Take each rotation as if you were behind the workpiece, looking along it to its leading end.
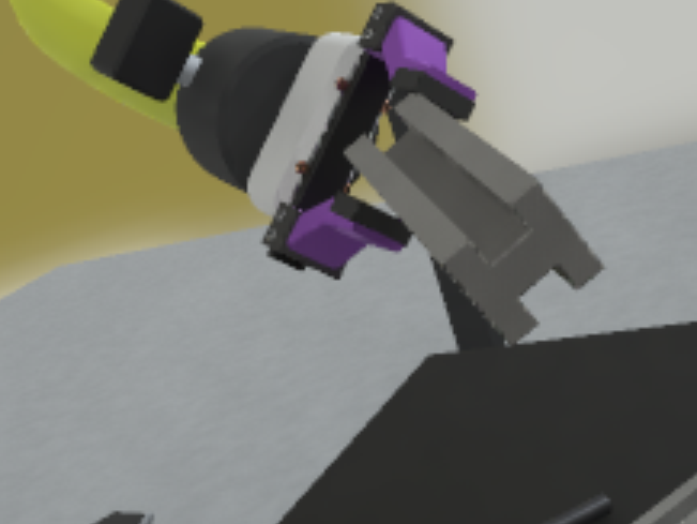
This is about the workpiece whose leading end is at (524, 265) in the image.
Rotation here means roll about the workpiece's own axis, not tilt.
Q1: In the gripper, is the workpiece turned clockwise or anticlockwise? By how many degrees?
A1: anticlockwise, 21°
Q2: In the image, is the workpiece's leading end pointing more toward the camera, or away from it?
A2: toward
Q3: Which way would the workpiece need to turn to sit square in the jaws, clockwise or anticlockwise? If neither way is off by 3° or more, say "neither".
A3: clockwise
